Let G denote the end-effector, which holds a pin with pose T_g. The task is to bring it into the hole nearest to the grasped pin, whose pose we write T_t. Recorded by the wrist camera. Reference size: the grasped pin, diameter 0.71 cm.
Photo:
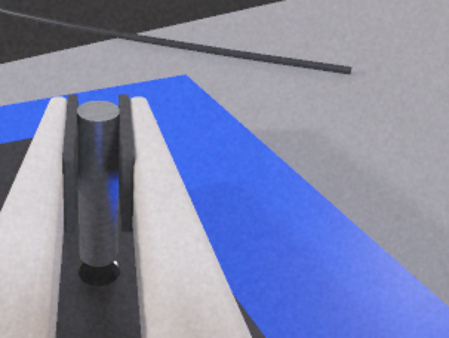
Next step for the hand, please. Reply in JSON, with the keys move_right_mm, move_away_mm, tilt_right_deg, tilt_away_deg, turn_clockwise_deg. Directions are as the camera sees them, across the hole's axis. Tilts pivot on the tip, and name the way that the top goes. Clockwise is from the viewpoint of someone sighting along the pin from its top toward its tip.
{"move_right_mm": 0.1, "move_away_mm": -0.2, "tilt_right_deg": 0, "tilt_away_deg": 0, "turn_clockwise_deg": 0}
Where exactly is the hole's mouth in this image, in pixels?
[98, 270]
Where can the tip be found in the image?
[98, 253]
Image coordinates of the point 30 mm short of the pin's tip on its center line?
[98, 113]
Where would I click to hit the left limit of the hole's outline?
[78, 270]
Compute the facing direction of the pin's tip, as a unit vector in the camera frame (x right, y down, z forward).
[0.00, 0.90, 0.43]
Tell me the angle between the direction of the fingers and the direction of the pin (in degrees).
90 degrees
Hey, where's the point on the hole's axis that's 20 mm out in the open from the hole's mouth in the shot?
[98, 183]
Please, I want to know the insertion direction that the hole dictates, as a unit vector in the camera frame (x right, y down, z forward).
[0.00, 0.90, 0.43]
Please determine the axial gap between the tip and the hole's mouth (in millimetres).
4.0 mm
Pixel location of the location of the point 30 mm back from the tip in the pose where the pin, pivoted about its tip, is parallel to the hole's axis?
[98, 113]
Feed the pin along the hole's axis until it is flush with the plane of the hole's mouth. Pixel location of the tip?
[98, 269]
